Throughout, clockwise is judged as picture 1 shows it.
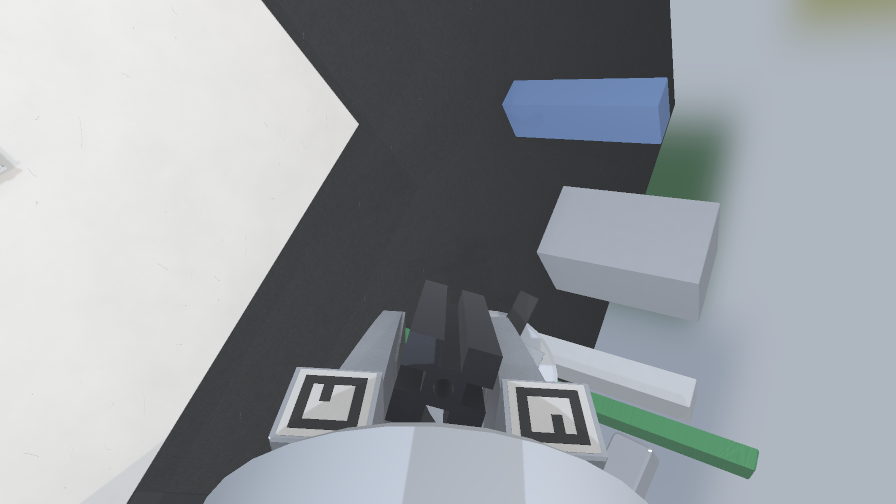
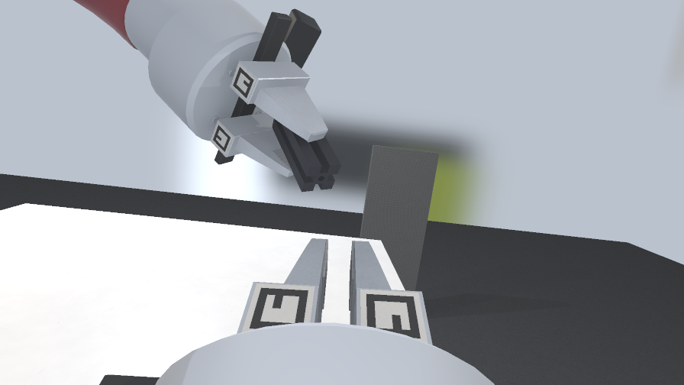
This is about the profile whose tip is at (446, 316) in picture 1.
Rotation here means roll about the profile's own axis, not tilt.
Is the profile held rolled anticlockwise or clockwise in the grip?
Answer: Clockwise
